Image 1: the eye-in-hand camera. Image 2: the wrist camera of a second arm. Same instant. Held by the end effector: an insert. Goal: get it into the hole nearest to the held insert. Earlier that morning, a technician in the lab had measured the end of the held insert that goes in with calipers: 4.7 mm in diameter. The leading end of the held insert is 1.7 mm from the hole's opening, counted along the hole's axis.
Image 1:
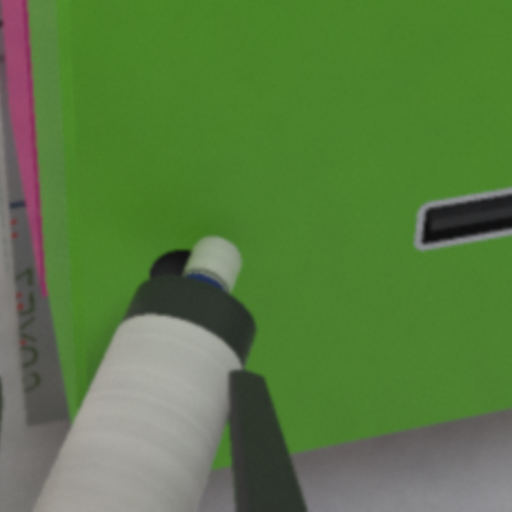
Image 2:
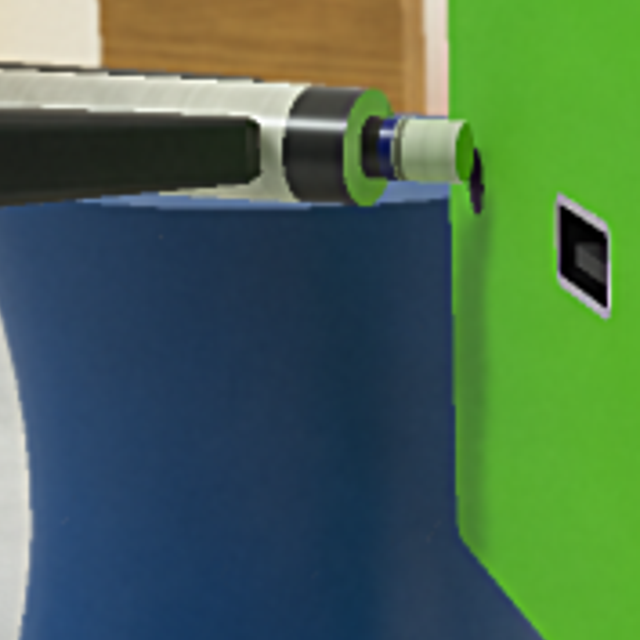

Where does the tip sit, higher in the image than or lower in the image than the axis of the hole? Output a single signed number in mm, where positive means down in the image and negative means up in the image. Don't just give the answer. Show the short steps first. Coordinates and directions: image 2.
Tip at (464, 152), hole at (475, 180)
Gap along the axis ≈ 1.7 mm
Pushed straight in, it lands at (486, 151)
Its miss has a component of 28.5 px up in the image
Scale that way ≈ 13.38 px/mm
Offset = 28.5 / 13.38 = 2.1 mm
Answer: -2.1
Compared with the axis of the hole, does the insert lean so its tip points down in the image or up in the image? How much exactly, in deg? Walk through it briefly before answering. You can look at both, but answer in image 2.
Tip at (464, 152)
10 mm back along its center line: (337, 145)
If it were straight, that would be at (330, 157)
The difference has a component of 12.4 px up in the image
At about 13.59 px/mm, that's 12.4 / 13.59 = 0.9 mm
Its rear end leans asin(0.9 / 10) = 5° that way, so its tip points down in the image
Answer: down, 5°
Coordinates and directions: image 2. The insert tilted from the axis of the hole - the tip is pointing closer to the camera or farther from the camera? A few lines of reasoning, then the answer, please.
If it were straight, the insert would be seen about 78° from end-on
It's seen about 108° from end-on
Its rear end leans 108 - 78 = 30° farther from the camera, so its tip points closer to the camera
Answer: closer
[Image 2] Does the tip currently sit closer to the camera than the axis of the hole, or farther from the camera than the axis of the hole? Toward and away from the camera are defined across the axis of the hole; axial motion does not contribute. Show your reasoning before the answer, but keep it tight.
Image 2: tip at (464, 152), hole at (475, 180)
Image 1: tip at (218, 255), hole at (175, 269)
Let g be the gap along the axis, d the offset away from image 2's camera, and s the offset downward in image 2
s ≈ -2.1 mm
In image 2 it looks 0.7 mm out along the axis: 0.98 g + 0.22 d = 0.7
In image 1 it looks 4.2 mm across the axis (right is positive): -1.0 d - 0.05 s = 4.2
Solving: g = 1.6 mm, d = -4.1 mm
Answer: closer
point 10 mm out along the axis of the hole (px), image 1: (201, 354)
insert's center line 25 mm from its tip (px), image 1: (125, 485)
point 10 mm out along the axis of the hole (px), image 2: (345, 186)
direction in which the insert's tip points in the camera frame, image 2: [0.97, 0.08, -0.21]
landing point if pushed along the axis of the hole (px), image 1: (213, 242)
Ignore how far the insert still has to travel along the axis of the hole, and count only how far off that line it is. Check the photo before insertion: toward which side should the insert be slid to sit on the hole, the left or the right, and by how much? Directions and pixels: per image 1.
The left, 4.3 mm
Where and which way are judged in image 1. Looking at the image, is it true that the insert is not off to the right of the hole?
No
